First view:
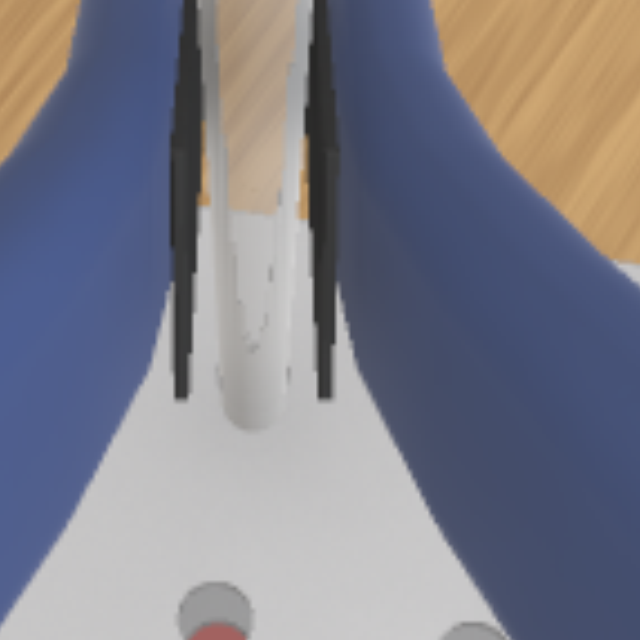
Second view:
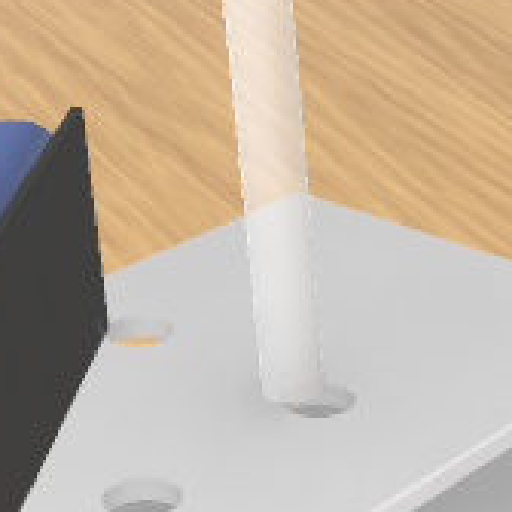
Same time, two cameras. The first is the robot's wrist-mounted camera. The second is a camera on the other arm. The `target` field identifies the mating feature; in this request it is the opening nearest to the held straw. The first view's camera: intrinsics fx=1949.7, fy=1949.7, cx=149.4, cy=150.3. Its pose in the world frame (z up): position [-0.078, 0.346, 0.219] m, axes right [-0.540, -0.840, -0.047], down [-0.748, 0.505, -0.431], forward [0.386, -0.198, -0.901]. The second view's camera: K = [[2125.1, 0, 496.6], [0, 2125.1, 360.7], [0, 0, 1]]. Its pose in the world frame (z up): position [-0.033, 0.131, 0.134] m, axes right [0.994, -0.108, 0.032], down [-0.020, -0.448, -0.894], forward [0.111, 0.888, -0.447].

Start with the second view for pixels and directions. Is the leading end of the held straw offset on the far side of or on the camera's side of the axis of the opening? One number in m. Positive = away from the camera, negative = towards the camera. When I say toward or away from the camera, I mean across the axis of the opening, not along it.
+0.0014
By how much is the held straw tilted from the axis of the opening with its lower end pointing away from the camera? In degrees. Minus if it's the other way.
-3
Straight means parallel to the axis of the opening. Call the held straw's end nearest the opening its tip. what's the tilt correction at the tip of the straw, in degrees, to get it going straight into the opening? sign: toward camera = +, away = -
-3°
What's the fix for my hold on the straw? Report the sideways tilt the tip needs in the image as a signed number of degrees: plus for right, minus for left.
-4°
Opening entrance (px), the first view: [252, 375]
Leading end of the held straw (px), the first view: [253, 401]
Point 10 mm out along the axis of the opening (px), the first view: [252, 340]
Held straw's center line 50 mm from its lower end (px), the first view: [253, 242]
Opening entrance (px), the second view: [318, 400]
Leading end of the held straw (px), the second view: [294, 390]
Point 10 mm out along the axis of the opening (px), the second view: [317, 305]
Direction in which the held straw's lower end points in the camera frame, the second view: [0.05, 0.91, 0.41]
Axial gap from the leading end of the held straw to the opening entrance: 0.0004 m
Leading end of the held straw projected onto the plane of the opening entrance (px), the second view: [294, 393]
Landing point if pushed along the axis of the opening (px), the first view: [253, 402]
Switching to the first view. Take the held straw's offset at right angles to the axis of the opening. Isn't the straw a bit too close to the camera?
Yes
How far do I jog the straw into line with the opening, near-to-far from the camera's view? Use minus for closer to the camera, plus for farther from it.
+2.7 mm
